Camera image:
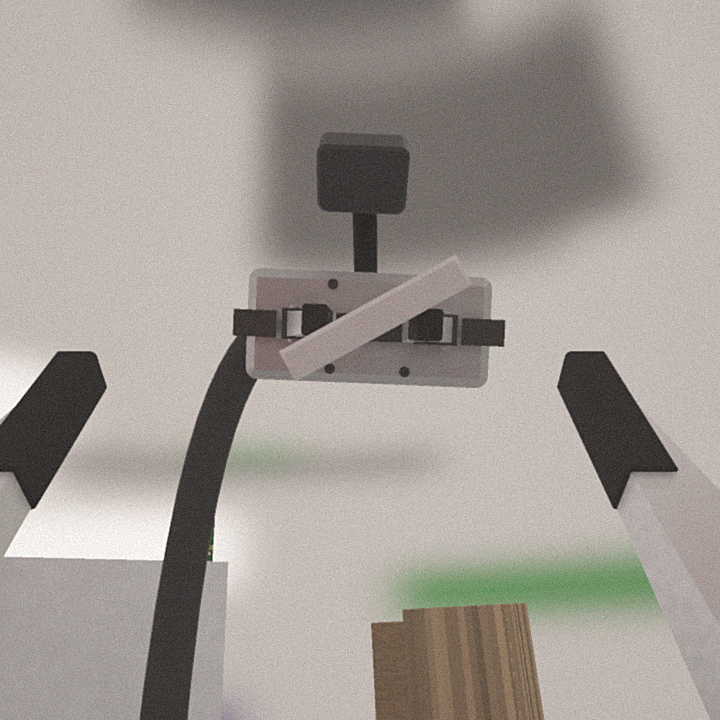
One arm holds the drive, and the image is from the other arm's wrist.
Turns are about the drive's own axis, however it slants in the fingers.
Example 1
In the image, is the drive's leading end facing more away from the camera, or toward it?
toward

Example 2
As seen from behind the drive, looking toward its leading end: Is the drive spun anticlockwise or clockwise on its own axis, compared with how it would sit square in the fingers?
clockwise
